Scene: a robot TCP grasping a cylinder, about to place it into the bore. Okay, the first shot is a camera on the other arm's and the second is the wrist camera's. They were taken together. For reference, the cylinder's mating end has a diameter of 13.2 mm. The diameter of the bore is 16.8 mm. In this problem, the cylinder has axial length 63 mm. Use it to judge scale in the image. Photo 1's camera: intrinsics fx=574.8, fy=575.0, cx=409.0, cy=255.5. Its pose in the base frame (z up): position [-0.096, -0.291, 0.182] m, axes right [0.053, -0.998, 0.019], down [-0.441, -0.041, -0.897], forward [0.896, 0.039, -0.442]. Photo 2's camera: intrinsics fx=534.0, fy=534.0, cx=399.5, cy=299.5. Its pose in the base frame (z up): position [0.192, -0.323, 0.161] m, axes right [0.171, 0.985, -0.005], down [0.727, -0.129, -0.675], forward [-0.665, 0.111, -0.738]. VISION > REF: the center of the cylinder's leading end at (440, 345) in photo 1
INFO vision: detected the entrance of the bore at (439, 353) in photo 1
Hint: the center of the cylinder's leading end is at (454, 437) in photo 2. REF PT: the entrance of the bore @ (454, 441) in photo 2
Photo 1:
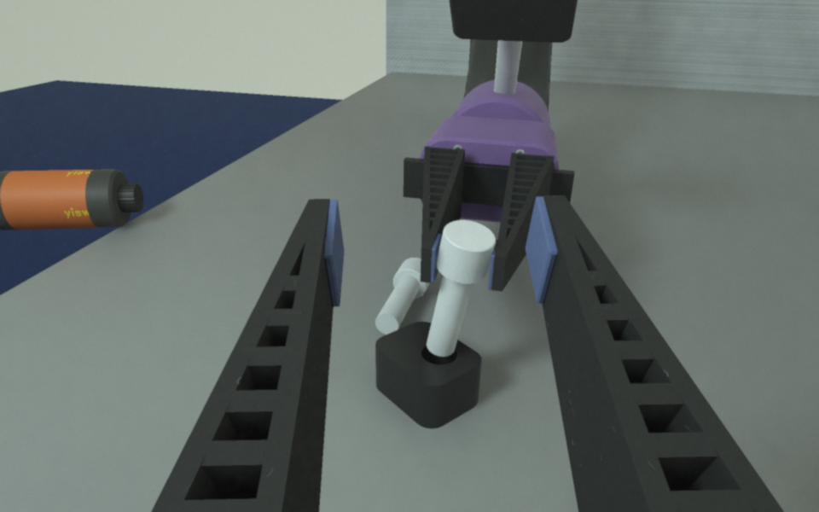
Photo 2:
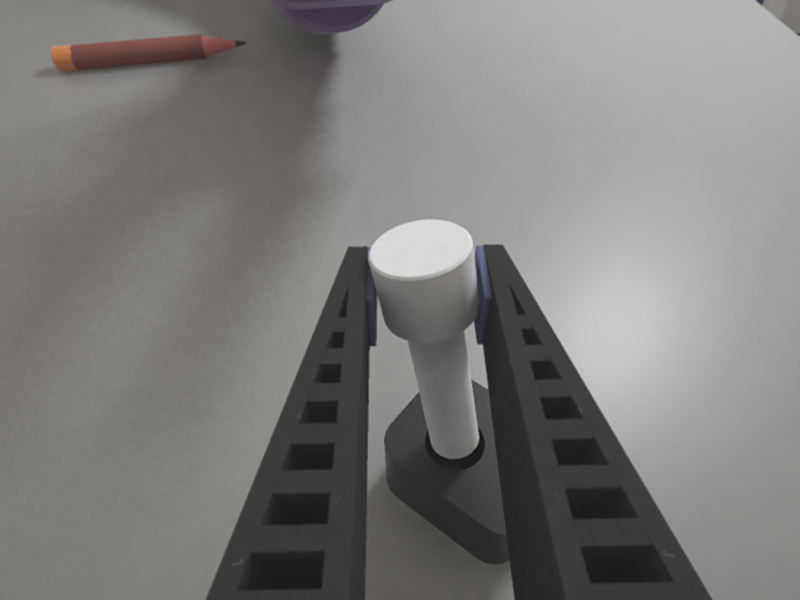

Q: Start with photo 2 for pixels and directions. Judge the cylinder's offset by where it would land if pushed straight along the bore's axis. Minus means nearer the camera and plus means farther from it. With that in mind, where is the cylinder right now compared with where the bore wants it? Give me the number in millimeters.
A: -1 mm

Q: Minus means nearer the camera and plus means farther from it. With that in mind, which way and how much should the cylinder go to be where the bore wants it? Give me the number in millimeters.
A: +1 mm

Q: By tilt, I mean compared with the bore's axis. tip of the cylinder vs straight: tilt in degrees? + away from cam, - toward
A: -7°

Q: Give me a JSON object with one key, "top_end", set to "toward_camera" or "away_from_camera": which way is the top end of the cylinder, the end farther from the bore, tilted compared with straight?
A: {"top_end": "away_from_camera"}

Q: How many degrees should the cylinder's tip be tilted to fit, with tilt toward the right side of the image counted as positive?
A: -11°

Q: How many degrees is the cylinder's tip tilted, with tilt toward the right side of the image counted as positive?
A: 11°
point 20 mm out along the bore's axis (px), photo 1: (441, 317)
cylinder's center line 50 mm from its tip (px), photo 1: (463, 261)
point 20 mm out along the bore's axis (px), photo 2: (460, 403)
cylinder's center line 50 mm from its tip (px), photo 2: (428, 297)
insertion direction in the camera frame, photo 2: [0.01, 0.67, 0.74]
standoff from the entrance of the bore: 4 mm
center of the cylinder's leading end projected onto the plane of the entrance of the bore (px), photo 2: (453, 444)
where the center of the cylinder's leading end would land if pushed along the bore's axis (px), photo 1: (440, 352)

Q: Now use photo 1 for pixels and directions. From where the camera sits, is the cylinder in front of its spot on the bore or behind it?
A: behind

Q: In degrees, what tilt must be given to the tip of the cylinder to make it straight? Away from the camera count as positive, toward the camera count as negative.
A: -10°

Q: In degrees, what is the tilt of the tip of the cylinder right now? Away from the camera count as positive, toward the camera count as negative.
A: +10°

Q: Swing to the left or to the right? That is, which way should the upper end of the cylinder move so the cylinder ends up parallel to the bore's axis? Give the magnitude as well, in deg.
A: left, 8 deg
